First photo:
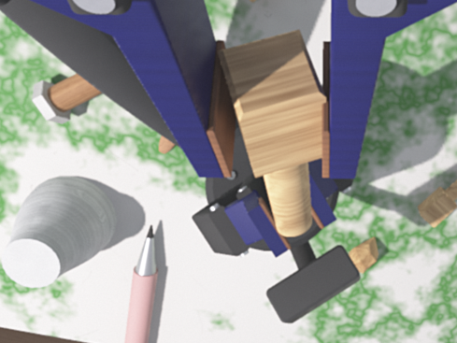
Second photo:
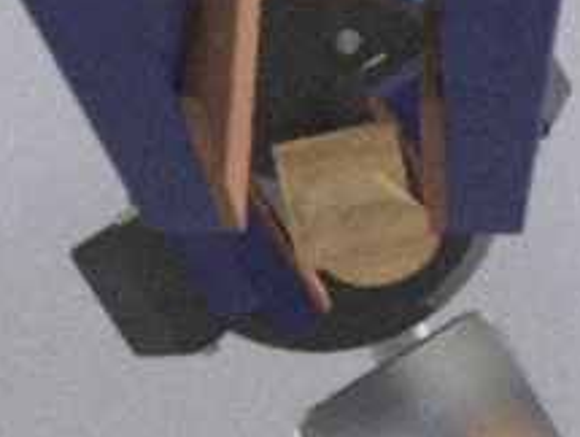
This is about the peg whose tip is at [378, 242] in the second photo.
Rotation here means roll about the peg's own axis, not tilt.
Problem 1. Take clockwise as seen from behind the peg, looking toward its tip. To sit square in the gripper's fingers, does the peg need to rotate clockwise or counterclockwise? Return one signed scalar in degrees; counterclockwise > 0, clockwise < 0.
-19
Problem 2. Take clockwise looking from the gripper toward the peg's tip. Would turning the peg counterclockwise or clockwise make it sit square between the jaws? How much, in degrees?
clockwise, 19 degrees
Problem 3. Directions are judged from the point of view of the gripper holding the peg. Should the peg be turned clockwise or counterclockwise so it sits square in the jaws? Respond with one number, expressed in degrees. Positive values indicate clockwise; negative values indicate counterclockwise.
19
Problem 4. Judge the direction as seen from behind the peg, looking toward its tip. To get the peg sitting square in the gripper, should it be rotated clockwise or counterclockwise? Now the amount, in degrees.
clockwise, 19 degrees
